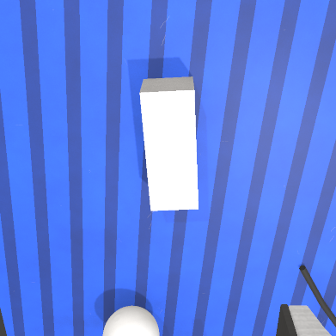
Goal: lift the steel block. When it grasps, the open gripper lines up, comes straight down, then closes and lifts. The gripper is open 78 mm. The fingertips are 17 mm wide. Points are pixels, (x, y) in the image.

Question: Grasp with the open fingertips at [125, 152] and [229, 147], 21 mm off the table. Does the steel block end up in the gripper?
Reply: Yes.
